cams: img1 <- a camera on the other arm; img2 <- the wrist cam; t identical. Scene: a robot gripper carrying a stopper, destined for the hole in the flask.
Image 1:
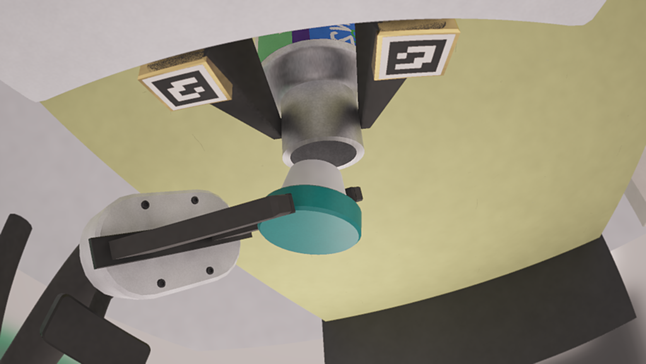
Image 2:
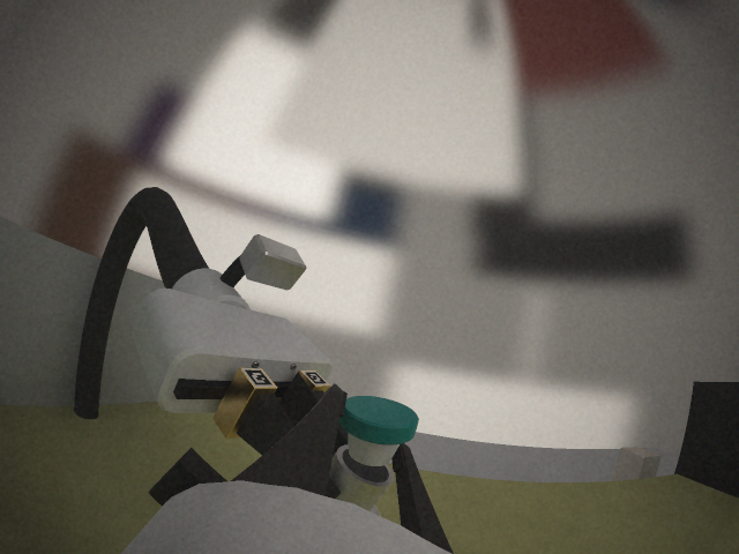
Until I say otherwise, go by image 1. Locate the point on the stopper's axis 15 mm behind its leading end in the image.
(311, 209)

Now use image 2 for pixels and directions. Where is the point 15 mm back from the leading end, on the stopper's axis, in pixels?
(376, 429)

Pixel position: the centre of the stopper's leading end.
(369, 455)

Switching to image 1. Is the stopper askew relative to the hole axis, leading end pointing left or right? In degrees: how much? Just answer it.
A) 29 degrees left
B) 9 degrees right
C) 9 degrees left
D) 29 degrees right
B

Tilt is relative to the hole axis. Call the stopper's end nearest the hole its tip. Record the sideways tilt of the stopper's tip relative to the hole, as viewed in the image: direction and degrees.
Right, 9°

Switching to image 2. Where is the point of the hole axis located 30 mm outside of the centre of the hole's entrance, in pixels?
(395, 420)

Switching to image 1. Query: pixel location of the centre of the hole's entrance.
(323, 156)

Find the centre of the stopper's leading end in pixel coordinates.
(315, 176)

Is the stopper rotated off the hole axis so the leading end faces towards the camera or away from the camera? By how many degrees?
15 degrees away

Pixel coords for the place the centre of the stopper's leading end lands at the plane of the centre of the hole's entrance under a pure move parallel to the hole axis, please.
(313, 157)

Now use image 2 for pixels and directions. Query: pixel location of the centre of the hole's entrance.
(365, 464)

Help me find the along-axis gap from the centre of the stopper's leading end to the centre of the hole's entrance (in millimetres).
8.2

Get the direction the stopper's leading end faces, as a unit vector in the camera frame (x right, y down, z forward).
[-0.20, 0.98, -0.04]

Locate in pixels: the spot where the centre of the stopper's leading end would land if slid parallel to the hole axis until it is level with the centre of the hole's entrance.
(361, 466)

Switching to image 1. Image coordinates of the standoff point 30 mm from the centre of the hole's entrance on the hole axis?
(330, 229)
